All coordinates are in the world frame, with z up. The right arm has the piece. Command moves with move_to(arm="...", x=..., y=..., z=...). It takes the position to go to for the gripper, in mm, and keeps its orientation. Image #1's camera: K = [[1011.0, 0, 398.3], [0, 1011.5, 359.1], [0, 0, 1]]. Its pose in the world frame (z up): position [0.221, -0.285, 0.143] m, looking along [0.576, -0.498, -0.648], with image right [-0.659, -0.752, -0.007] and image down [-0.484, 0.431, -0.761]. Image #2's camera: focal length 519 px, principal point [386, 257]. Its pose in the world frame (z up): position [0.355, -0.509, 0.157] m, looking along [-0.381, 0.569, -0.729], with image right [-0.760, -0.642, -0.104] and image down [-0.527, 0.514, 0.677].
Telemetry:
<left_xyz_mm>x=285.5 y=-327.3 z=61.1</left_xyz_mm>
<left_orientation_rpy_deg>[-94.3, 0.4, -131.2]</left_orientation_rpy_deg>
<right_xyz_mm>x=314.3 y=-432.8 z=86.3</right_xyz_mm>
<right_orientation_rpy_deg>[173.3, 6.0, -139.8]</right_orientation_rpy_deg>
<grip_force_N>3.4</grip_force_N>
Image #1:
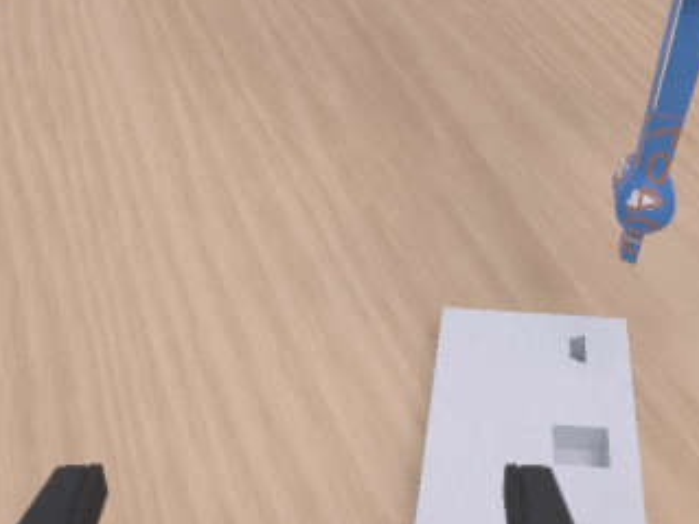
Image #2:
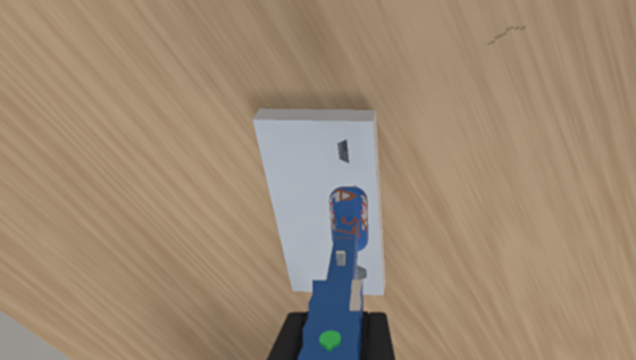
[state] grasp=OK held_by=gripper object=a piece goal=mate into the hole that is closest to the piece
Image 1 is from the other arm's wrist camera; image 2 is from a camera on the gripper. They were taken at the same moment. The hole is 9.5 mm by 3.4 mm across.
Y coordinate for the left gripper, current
-327.3 mm
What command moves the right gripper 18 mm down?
move_to(arm="right", x=314.3, y=-432.8, z=68.3)
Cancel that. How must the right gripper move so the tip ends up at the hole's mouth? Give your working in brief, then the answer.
Now at x=314.3 y=-432.8 z=86.3
Move by x=5.4 y=4.0 z=-24.7
x: 314.3 + 5.4 = 319.7
y: -432.8 + 4.0 = -428.8
z: 86.3 - 24.7 = 61.6
Final answer: move_to(arm="right", x=319.7, y=-428.8, z=61.6)
